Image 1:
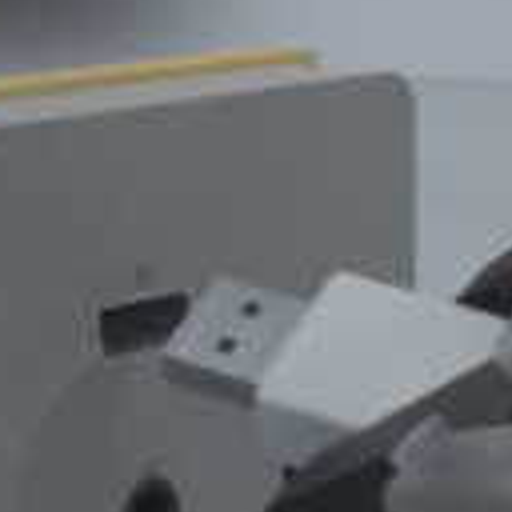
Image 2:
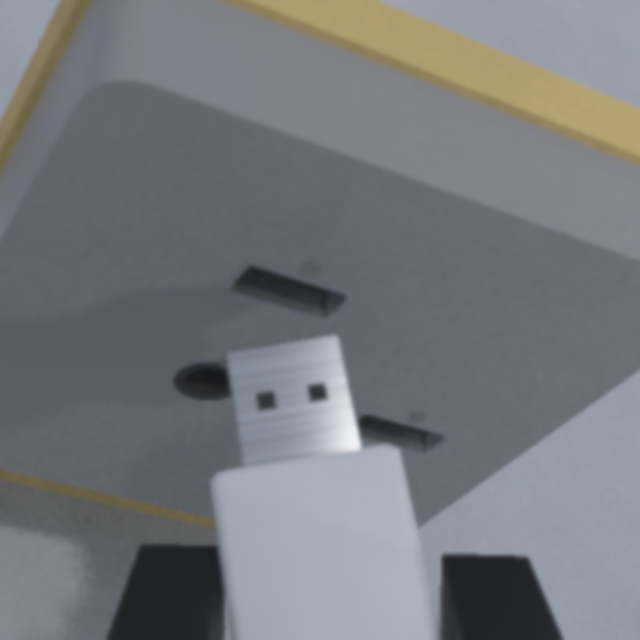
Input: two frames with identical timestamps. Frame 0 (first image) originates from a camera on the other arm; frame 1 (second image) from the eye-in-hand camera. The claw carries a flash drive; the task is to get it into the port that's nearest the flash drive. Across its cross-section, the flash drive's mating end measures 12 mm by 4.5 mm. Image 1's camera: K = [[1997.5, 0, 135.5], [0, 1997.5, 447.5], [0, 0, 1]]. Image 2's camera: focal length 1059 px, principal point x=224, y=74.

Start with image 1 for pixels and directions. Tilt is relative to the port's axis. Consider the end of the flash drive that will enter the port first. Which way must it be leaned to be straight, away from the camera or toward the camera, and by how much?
Away from the camera, 19°
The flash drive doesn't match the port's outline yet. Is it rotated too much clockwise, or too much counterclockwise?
It's rotated too much counterclockwise.
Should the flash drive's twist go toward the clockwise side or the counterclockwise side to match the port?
clockwise
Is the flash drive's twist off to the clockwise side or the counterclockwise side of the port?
counterclockwise
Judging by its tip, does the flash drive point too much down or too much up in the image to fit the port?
up
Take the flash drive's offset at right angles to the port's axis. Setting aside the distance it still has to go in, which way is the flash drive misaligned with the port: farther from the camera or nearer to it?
Nearer
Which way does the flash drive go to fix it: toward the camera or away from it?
Away from the camera, 2 mm.
